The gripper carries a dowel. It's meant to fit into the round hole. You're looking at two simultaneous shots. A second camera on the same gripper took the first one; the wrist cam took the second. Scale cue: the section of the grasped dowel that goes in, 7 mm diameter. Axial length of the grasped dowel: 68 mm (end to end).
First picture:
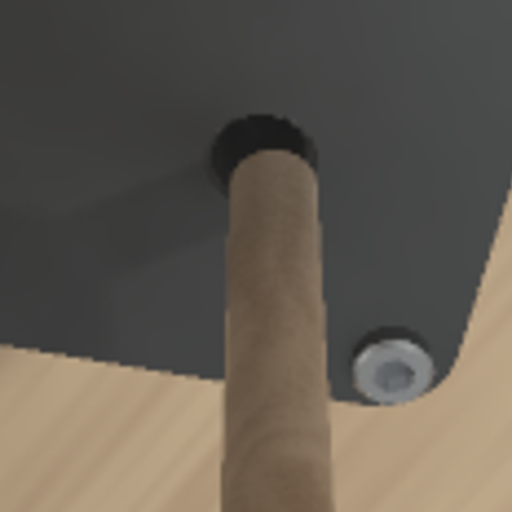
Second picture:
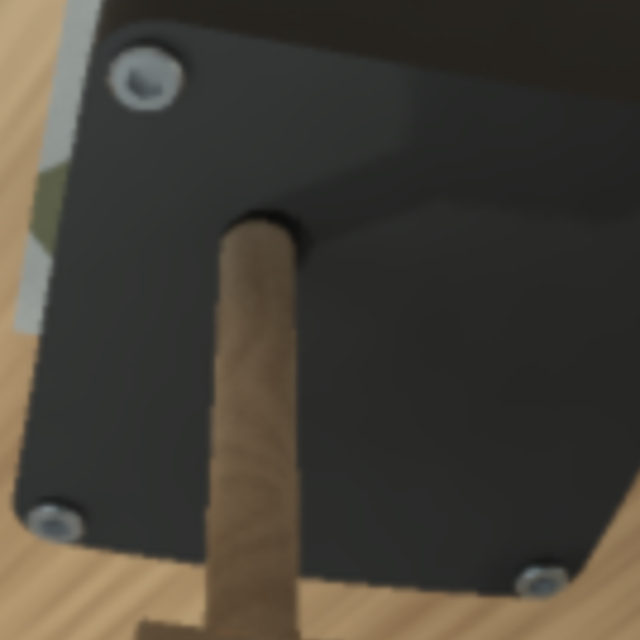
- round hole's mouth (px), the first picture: x=261, y=160
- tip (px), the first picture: x=273, y=187
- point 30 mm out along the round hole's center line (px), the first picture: x=257, y=460
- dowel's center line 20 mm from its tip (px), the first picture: x=275, y=366
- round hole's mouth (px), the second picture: x=267, y=245
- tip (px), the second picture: x=257, y=249
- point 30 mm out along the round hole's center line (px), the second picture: x=269, y=470
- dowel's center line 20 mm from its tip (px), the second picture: x=255, y=400
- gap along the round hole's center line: 2 mm
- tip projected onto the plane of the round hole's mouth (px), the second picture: x=257, y=236
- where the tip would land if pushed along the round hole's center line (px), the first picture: x=273, y=171
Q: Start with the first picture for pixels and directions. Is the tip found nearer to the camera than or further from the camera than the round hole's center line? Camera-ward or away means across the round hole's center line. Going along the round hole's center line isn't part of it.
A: further
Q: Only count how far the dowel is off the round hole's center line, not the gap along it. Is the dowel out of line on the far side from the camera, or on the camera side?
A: On the far side from the camera, 1 mm.
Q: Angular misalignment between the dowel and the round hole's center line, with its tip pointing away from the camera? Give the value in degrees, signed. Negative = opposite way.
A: +2.7
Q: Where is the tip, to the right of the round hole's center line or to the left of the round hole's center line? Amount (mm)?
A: 1 mm right
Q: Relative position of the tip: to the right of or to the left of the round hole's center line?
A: right
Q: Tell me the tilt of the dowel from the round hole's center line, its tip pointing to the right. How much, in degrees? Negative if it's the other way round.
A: -0.5
